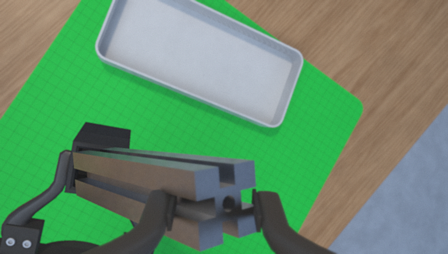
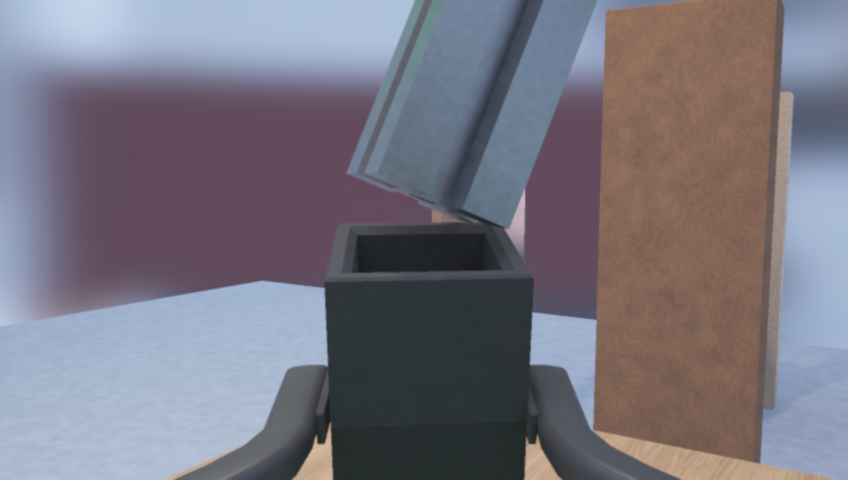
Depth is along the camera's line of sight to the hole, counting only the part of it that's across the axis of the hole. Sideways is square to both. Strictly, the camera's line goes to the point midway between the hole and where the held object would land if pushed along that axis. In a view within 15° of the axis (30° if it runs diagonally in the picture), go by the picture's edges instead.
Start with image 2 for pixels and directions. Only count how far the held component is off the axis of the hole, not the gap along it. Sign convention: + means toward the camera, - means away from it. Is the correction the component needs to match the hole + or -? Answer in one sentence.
The correction is +.

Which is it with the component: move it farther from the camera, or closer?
Move it closer to the camera, 2.5 mm.

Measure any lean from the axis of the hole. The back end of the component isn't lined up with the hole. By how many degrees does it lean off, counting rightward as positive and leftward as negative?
+21°

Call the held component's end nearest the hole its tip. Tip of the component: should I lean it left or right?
Right.

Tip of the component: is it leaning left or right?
Left.

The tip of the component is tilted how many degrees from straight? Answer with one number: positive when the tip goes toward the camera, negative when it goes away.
+18°
